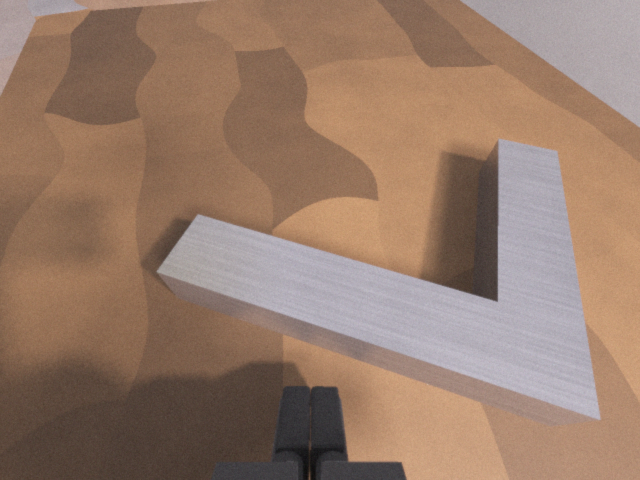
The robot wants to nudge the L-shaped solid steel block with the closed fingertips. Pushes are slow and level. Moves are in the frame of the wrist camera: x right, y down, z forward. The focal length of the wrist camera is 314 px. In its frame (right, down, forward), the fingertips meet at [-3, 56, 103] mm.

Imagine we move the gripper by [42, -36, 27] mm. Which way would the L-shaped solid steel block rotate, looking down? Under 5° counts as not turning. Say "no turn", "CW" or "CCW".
no turn

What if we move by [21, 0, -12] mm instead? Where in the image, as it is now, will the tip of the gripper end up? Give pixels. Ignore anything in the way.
[383, 431]

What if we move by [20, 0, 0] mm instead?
[372, 409]

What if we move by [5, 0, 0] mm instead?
[324, 409]

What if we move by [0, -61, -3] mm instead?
[310, 221]
